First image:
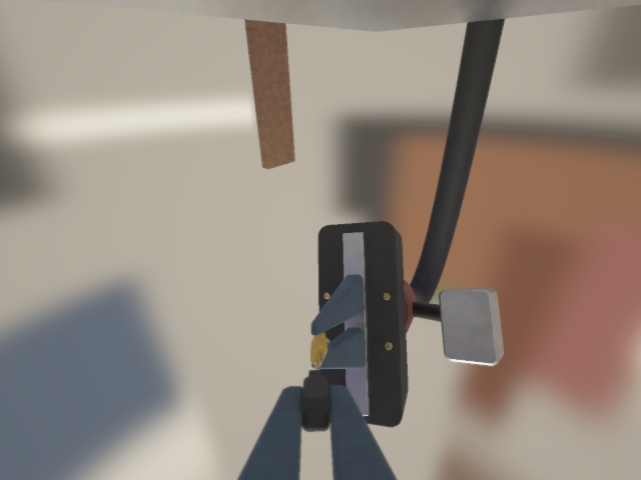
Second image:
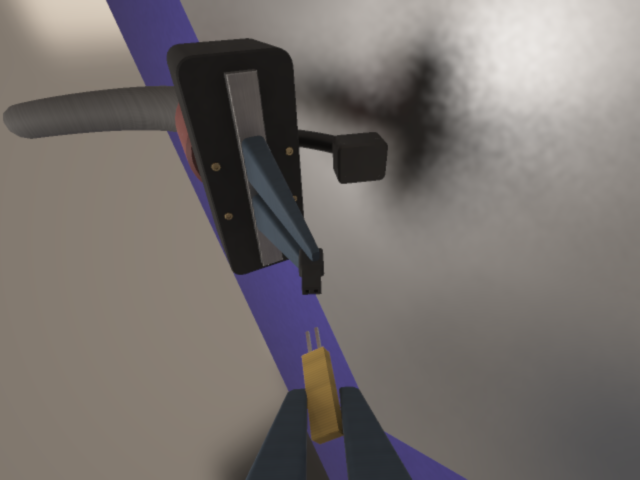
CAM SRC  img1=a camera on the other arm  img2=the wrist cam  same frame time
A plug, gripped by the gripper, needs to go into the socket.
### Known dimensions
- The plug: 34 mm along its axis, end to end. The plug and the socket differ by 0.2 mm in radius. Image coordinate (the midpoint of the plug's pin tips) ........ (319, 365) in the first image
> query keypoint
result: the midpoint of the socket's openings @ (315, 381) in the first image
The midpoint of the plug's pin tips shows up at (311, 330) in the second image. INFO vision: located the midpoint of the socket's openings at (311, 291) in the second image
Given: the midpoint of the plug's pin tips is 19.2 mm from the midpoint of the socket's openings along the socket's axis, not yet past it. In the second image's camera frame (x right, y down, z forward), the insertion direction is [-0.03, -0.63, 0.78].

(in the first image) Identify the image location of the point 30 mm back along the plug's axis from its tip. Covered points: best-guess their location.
(318, 340)
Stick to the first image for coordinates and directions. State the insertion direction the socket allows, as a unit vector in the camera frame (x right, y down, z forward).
[0.02, -0.11, -0.99]
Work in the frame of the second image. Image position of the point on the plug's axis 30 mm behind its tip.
(326, 423)
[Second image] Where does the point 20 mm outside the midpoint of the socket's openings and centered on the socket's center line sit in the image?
(312, 334)
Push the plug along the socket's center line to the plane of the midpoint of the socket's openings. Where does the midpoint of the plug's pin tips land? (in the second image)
(311, 288)
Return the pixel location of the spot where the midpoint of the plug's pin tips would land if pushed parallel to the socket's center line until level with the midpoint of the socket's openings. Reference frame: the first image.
(320, 381)
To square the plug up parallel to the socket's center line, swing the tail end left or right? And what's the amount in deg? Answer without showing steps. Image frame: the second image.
Left, 7°
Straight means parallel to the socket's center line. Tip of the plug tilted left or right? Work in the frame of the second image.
Left
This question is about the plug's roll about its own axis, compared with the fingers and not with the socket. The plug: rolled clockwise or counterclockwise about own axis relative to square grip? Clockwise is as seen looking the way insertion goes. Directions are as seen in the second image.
Counterclockwise
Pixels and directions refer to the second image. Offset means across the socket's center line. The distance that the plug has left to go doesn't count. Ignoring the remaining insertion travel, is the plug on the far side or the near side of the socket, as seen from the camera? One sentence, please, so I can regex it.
It is on the near side.
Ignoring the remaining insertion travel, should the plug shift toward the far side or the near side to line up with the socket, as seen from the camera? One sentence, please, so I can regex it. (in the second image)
It should shift toward the far side.
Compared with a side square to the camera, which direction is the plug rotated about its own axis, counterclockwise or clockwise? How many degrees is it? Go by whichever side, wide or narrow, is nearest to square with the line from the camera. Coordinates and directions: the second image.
Can't tell exactly from this view: somewhere between 1° counterclockwise and 32° counterclockwise. A closer look or another angle would help.
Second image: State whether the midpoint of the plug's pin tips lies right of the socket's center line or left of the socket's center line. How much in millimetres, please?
0 mm
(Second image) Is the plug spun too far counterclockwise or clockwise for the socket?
Counterclockwise
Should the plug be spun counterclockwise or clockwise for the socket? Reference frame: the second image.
Clockwise
